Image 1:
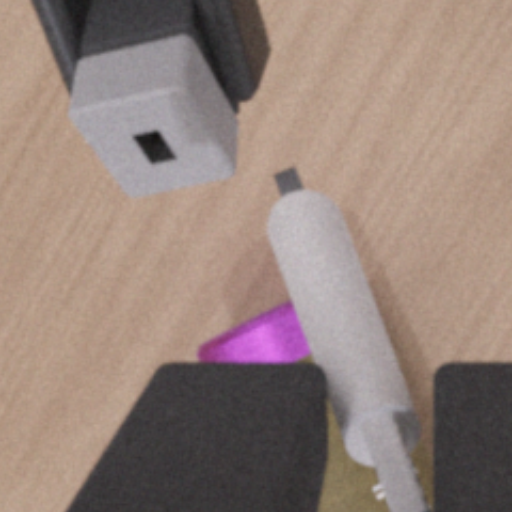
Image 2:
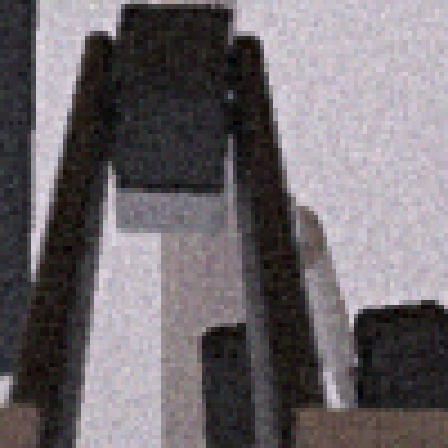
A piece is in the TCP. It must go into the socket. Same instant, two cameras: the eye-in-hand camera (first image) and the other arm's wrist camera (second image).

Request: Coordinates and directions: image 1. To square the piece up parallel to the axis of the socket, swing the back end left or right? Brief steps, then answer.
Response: Tip at (289, 182)
30 mm back along its center line: (383, 435)
If it were straight, that would be at (284, 468)
The difference has a component of 93.3 px right
At about 12.47 px/mm, that's 93.3 / 12.47 = 7.5 mm
Its back end leans asin(7.5 / 30) = 14° that way, so its tip points left
Final answer: Left
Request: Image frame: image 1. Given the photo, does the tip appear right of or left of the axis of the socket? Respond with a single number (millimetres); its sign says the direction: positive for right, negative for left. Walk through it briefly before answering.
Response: Tip at (289, 182), socket at (154, 147)
Gap along the axis ≈ 5.9 mm
Pushed straight in, it lands at (290, 138)
Its miss has a component of 134.6 px right
Scale that way ≈ 10.1 px/mm
Offset = 134.6 / 10.1 = 13.3 mm
Final answer: 13.3
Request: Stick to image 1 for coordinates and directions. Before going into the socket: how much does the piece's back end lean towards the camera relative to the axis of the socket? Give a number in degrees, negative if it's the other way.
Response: 8
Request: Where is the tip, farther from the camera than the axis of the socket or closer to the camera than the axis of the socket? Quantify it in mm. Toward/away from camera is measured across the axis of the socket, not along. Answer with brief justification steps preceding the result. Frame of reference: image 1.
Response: Image 1: tip at (289, 182), socket at (154, 147)
Image 2: tip at (284, 205), socket at (174, 186)
Let g be the gap along the axis, d the offset away from image 1's camera, and s the offset to the right in image 1
s ≈ 13.3 mm
In image 1 it looks 1.7 mm out along the axis: 0.75 g + 0.66 d - 0.05 s = 1.7
In image 2 it looks 2.5 mm out along the axis: 0.64 g - 0.72 d - 0.27 s = 2.5
Solving: g = 5.9 mm, d = -3.2 mm
Final answer: Closer, 3.2 mm
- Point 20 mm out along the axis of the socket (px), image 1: (134, 314)
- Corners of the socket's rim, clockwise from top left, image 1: (132, 136), (158, 130), (176, 158), (151, 164)
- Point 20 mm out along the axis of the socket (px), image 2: (175, 287)
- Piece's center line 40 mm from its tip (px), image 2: (347, 382)
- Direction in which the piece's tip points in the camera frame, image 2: [-0.28, -0.77, -0.57]
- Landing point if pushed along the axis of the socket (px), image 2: (287, 173)
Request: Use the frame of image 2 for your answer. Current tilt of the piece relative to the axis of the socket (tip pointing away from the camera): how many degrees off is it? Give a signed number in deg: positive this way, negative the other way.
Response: 1
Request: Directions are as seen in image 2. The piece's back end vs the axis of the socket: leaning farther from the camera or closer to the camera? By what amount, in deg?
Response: Closer, 1 degree
